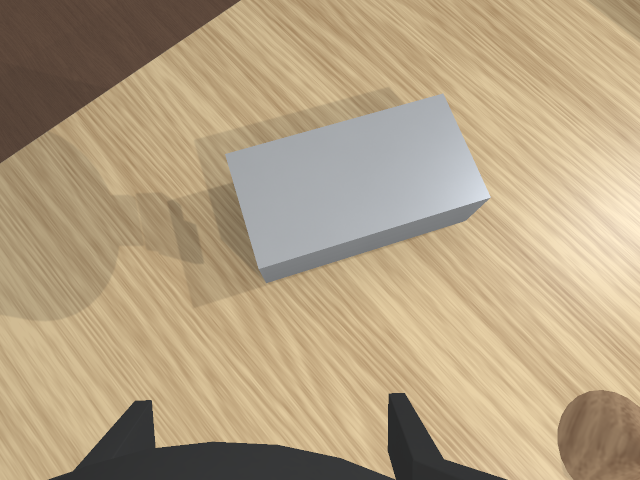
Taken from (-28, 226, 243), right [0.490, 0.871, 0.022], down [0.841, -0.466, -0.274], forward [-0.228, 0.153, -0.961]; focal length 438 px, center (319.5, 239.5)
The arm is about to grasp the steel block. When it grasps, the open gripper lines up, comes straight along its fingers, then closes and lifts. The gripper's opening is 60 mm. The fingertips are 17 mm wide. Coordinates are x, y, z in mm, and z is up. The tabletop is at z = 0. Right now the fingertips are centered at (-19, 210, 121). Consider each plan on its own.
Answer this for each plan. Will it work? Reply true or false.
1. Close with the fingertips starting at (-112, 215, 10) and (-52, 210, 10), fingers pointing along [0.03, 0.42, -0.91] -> false
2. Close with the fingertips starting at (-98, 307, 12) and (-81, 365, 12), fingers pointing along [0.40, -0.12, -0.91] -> false
